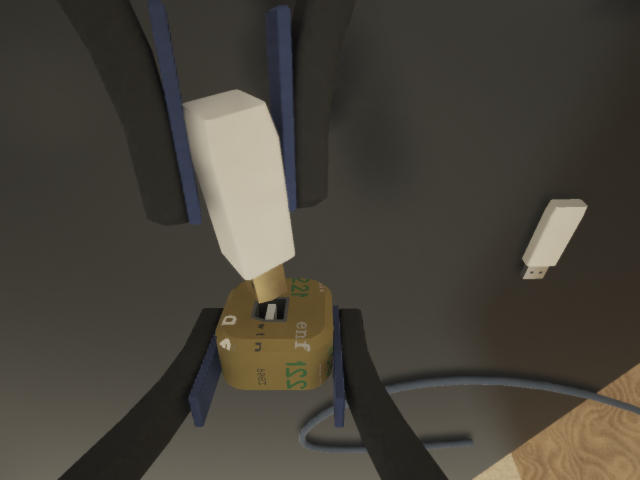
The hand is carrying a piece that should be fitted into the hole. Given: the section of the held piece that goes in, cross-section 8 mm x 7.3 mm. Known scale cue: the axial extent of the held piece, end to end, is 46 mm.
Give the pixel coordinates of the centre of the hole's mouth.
(270, 309)
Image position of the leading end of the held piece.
(266, 289)
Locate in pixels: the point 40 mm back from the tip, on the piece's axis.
(230, 136)
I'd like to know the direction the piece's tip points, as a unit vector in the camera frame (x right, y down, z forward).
[0.06, 0.76, 0.64]
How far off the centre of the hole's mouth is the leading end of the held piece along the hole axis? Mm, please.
9.7 mm
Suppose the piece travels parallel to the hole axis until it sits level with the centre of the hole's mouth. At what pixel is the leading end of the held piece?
(269, 319)
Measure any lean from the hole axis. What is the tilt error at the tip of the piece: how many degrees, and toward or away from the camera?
10° away from the camera
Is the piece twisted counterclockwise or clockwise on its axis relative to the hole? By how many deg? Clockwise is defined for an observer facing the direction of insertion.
counterclockwise, 37°
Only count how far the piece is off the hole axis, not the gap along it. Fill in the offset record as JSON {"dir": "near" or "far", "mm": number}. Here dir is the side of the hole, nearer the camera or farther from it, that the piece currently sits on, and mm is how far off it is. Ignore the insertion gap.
{"dir": "near", "mm": 4.2}
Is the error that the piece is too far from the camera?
No
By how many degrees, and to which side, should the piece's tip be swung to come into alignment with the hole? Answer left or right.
5 degrees, left
